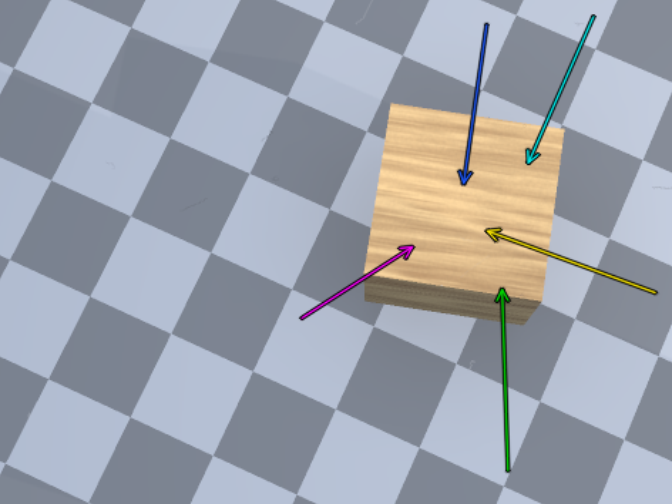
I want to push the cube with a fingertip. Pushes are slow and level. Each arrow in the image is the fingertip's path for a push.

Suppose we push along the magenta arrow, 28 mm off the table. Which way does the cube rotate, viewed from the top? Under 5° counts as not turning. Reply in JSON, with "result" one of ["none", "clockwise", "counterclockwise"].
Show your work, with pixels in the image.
The push goes from [301, 318] to [412, 246].
In the image, it goes mostly right.
The center of mass is at [460, 219]. Projected to the push's height, it's at [461, 212].
The push's line passes through the center of mass.
Pushing right, through the center of mass, slides it with almost no turn.
Answer: {"result": "none"}
